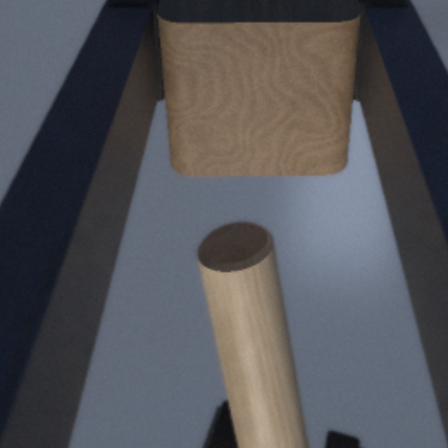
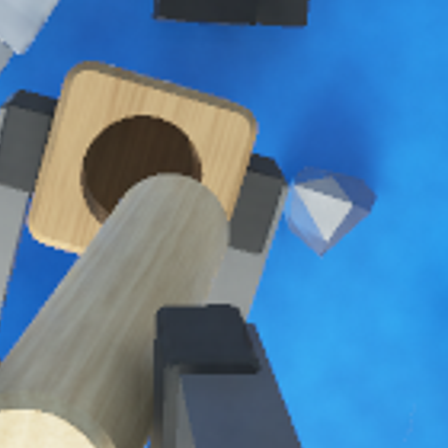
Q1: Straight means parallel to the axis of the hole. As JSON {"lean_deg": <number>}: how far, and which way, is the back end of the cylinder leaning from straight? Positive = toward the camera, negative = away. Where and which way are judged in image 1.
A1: {"lean_deg": 12}
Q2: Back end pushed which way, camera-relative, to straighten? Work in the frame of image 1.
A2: Away from the camera.
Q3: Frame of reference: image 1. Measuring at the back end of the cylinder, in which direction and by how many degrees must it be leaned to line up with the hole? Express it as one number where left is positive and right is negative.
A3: +9°
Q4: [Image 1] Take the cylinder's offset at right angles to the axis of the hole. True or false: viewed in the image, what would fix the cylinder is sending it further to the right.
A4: True
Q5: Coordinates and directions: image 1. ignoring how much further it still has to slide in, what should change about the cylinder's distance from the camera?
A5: make it farther
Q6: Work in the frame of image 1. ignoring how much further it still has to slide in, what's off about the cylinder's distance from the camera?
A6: it's too close
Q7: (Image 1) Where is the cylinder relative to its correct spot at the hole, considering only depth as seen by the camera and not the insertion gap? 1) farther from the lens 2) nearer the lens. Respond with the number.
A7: 2
